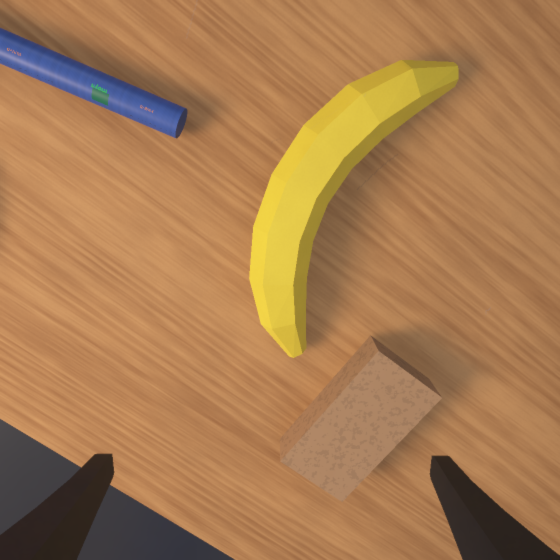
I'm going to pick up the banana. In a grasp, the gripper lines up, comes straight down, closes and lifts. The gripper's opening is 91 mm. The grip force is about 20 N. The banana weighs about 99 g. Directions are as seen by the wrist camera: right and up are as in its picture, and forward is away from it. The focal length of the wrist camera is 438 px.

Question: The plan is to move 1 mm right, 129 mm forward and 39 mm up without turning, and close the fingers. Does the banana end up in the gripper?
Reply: Yes
